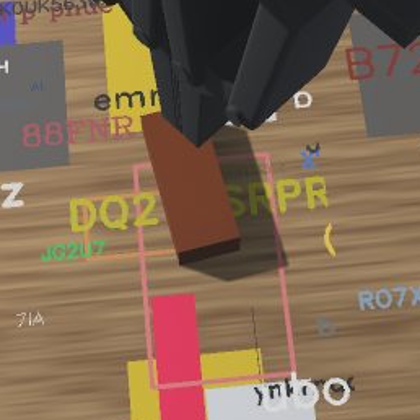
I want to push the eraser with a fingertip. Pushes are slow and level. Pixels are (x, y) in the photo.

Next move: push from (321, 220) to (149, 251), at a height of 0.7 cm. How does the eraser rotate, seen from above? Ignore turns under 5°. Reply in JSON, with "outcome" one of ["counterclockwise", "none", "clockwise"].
{"outcome": "clockwise"}
